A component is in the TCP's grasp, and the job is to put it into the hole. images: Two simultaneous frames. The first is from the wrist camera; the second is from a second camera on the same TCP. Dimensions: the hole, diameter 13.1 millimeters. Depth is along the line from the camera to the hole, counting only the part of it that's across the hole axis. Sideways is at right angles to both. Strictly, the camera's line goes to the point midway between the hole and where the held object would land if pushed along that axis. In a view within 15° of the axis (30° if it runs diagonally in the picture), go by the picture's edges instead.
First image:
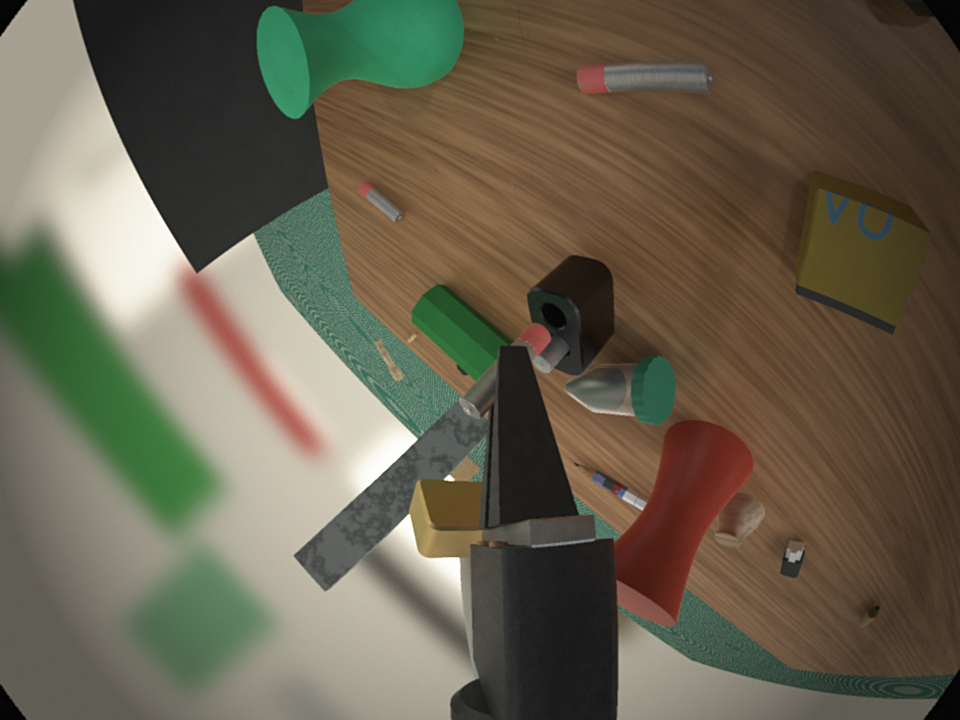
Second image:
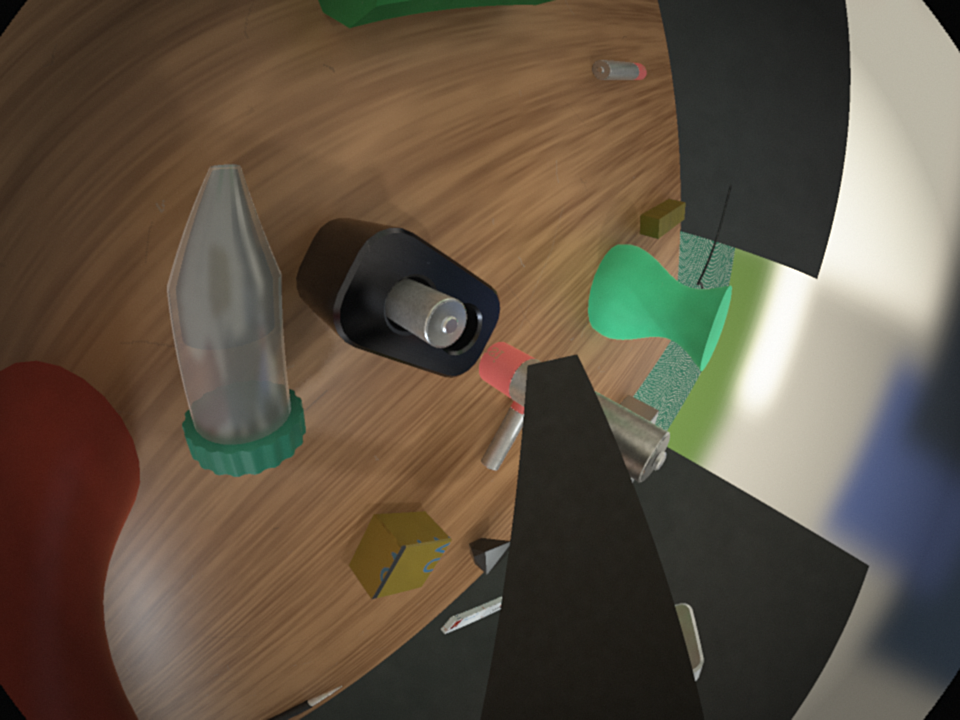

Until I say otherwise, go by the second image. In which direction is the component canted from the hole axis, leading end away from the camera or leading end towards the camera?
Away
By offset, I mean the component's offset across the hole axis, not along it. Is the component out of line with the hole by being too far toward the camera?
No
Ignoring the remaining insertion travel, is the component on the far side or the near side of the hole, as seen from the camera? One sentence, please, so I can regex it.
It is on the far side.
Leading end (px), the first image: (540, 332)
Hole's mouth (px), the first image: (552, 316)
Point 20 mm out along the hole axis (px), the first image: (525, 344)
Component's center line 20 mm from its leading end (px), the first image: (510, 365)
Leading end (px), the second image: (494, 361)
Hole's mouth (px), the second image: (461, 329)
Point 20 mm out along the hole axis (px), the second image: (517, 359)
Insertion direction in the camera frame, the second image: [-0.66, -0.39, 0.64]
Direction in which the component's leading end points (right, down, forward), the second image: [-0.63, -0.39, 0.67]
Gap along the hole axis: 0.0131 m
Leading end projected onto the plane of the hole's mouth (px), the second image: (460, 342)
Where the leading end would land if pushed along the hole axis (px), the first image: (558, 314)
